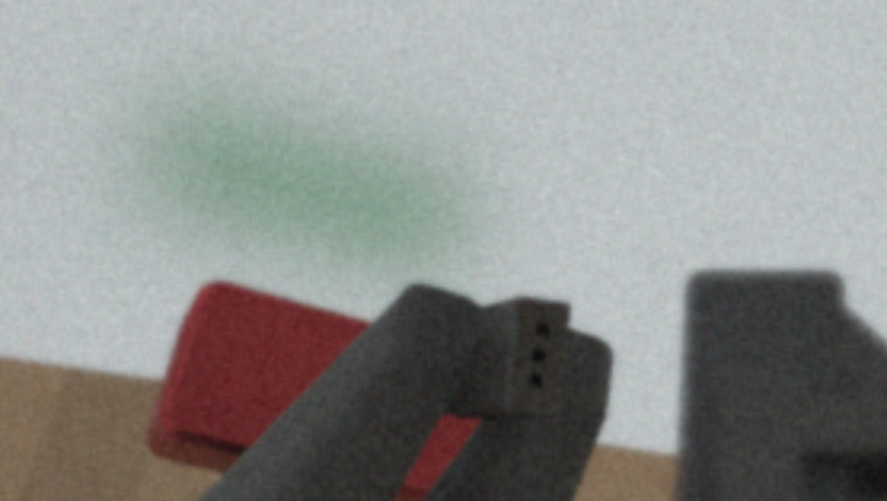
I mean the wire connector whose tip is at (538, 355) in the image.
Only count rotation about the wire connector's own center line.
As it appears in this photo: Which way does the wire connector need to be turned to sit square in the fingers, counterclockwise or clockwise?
Clockwise
